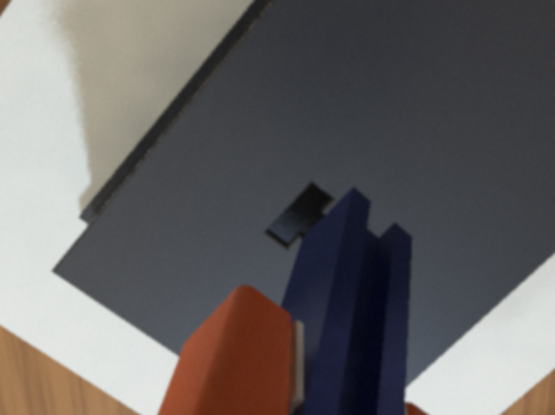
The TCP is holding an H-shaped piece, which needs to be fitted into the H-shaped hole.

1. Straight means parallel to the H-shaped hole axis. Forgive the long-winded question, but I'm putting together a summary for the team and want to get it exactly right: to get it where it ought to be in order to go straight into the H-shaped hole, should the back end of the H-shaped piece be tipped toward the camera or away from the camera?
Away
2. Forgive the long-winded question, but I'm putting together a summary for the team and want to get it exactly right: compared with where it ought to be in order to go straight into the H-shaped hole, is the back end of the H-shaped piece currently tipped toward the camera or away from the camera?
Toward
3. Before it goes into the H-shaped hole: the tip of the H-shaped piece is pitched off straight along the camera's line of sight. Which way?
Away from the lens
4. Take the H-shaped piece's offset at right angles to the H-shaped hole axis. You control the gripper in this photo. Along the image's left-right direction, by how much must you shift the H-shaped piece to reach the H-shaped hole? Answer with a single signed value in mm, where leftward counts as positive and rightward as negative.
+8 mm
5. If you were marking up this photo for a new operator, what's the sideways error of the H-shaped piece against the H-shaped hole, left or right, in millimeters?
Right, 8 mm
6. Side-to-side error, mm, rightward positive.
8 mm
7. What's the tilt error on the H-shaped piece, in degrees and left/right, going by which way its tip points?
6° right
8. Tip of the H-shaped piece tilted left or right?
Right
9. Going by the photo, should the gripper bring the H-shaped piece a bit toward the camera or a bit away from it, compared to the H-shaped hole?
A bit away from the camera, 16 mm.
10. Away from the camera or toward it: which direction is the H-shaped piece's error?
Toward the camera.
